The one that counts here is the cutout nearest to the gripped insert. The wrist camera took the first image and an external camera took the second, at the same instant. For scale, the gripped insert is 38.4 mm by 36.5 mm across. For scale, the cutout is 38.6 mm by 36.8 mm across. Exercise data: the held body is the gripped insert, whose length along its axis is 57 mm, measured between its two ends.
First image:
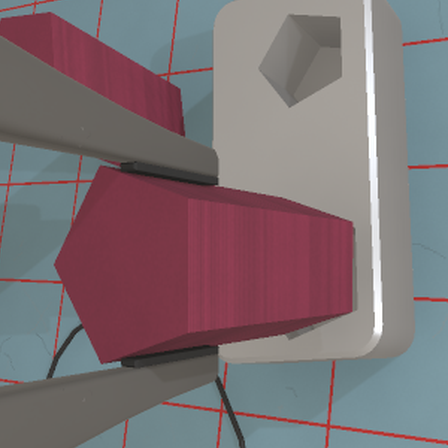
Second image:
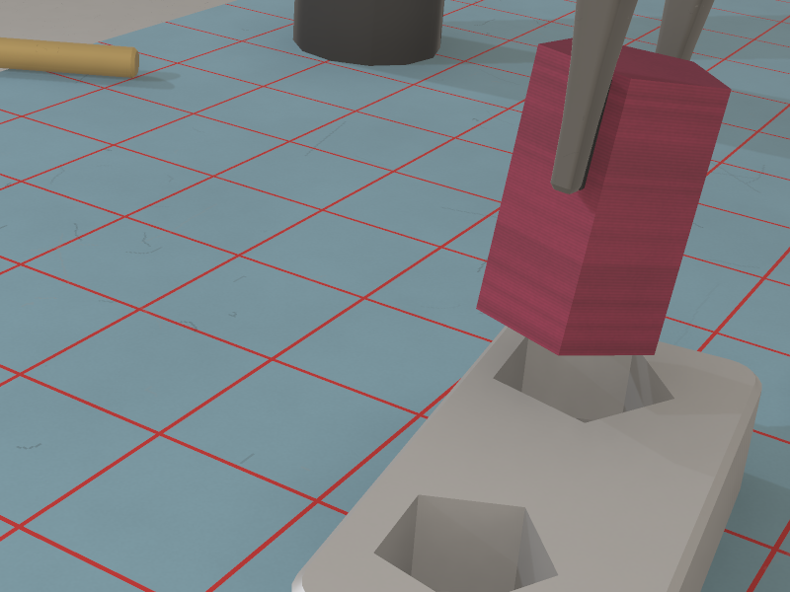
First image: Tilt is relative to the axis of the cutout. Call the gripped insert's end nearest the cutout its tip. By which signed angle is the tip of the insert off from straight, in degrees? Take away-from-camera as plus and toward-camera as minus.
-2°
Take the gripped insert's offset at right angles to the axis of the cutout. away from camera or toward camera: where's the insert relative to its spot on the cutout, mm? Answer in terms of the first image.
toward camera, 4.8 mm
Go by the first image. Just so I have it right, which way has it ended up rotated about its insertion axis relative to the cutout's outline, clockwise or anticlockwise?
Clockwise
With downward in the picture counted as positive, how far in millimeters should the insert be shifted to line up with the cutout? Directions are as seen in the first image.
+1.6 mm
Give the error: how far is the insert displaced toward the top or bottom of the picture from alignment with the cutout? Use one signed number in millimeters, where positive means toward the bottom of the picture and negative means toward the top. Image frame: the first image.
-1.6 mm
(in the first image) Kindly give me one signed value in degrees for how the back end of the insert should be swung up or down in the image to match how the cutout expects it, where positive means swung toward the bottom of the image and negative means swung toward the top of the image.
-9°
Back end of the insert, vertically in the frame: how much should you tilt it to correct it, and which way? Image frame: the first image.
9°, up
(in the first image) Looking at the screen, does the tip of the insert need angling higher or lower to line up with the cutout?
Lower
